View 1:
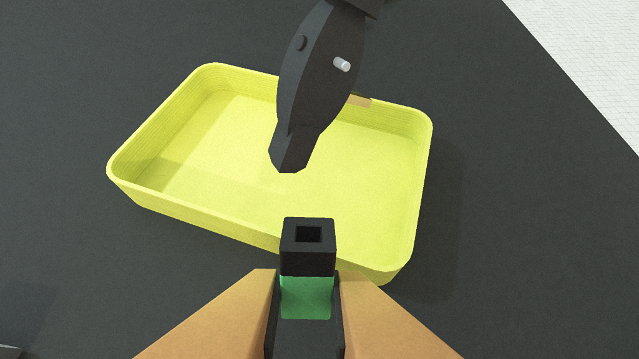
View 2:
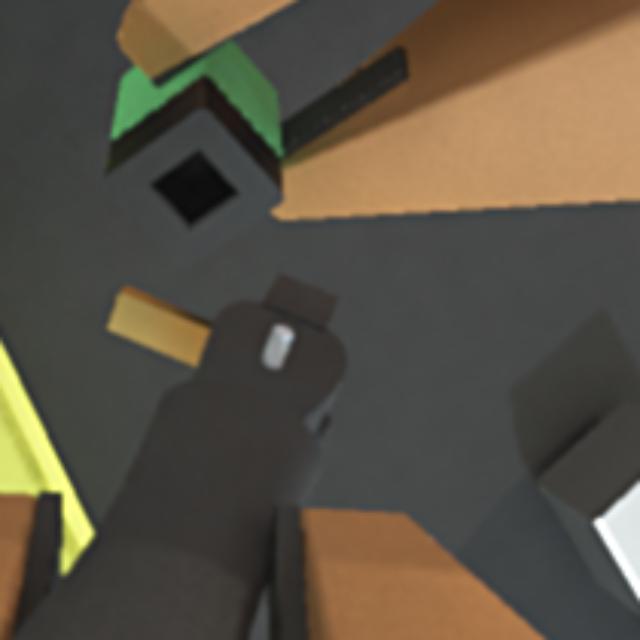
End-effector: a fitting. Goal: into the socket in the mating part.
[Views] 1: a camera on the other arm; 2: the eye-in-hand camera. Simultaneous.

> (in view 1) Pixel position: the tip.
(283, 168)

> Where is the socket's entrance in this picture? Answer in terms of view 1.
(308, 233)

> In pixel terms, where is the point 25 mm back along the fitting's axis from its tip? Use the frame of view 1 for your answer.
(337, 25)

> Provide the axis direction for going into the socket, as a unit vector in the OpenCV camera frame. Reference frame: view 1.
[-0.05, 0.88, 0.48]

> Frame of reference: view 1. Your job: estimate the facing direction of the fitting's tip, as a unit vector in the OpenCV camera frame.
[-0.37, 0.81, 0.45]

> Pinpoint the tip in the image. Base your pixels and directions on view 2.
(301, 305)

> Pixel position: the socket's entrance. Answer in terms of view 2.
(194, 190)

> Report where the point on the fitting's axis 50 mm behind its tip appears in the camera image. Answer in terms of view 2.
(151, 620)

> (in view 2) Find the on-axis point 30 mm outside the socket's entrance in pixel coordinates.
(184, 376)

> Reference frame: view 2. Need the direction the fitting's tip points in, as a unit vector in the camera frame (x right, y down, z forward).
[0.21, -0.14, 0.97]

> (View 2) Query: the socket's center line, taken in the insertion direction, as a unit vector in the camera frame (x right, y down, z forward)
[0.01, -0.40, 0.91]

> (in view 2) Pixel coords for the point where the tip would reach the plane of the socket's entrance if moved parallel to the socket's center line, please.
(291, 179)

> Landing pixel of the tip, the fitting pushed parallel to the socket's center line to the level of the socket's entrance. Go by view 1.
(284, 256)

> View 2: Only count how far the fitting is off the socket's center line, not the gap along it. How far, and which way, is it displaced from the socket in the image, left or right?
9.7 mm right

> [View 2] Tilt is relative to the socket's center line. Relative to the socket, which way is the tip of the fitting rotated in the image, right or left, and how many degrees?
Right, 11.1 degrees

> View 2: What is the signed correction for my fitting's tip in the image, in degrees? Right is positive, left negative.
-11.1°

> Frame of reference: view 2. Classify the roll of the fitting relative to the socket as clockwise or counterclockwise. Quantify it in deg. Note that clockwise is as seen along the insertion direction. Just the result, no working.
Counterclockwise, 33.2°

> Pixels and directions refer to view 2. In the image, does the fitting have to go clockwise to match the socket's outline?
Yes.

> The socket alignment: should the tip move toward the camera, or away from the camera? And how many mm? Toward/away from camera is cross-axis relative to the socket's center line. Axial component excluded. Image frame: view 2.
Away, 1.1 mm

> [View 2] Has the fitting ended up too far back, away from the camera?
No

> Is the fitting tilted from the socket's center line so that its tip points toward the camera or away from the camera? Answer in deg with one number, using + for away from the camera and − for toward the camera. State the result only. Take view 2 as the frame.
16.0

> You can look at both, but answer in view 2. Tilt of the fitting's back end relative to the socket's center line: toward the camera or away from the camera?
Toward

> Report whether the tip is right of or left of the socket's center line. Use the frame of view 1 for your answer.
Left

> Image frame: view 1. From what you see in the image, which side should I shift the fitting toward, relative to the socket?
The right

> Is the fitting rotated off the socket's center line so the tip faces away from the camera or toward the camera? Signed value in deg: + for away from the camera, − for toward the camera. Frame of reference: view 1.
1.8

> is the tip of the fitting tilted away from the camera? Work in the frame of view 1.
yes
